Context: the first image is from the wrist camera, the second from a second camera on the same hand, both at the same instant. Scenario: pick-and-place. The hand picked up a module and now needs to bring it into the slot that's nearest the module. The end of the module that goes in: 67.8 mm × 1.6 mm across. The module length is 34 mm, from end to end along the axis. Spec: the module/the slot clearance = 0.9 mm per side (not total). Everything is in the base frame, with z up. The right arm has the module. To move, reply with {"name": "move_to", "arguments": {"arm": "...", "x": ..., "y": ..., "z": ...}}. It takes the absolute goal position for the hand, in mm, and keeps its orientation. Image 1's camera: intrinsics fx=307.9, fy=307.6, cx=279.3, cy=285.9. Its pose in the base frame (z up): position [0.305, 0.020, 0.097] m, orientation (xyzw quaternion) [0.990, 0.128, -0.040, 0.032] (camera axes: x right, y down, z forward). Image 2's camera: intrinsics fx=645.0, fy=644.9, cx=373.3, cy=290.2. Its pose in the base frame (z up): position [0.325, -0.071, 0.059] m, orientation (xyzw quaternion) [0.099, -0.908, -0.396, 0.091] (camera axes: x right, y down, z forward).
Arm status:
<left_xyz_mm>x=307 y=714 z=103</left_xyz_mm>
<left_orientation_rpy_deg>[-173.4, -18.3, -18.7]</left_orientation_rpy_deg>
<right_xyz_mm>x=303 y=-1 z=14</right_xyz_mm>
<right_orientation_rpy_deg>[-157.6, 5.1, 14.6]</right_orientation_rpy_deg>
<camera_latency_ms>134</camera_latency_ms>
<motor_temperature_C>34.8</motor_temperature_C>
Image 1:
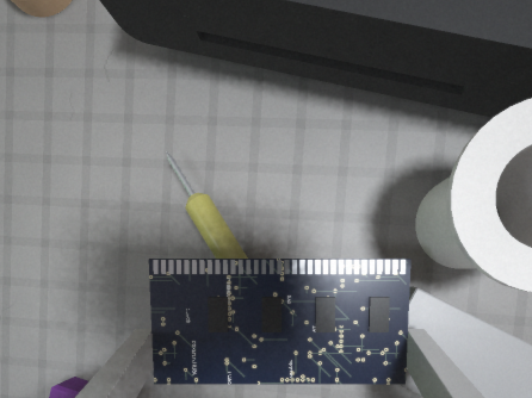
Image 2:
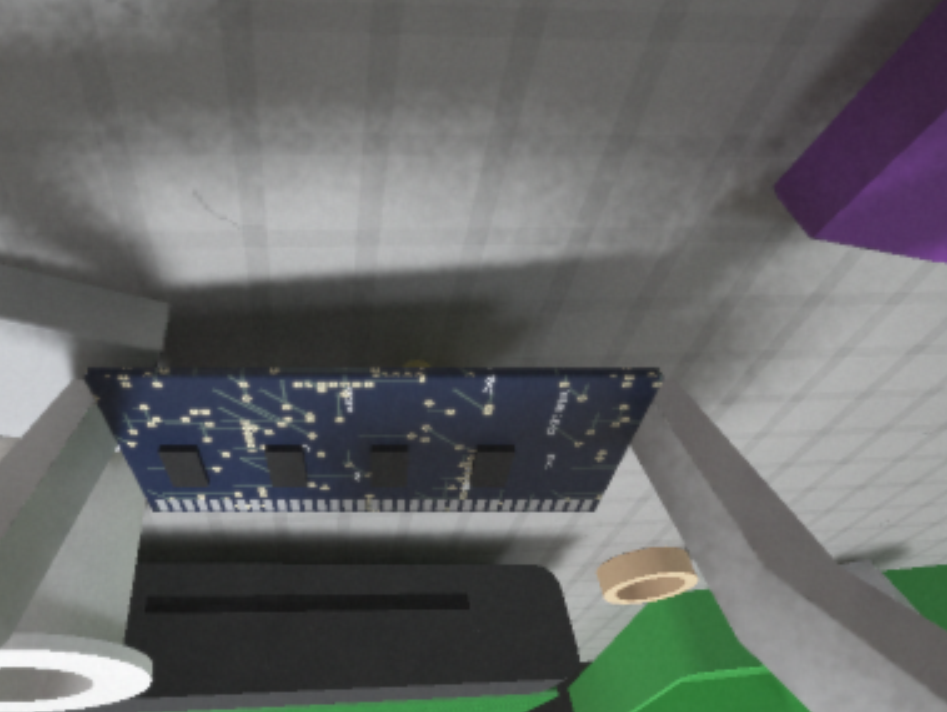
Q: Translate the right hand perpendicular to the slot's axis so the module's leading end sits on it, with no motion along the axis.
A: {"name": "move_to", "arguments": {"arm": "right", "x": 302, "y": -1, "z": 12}}
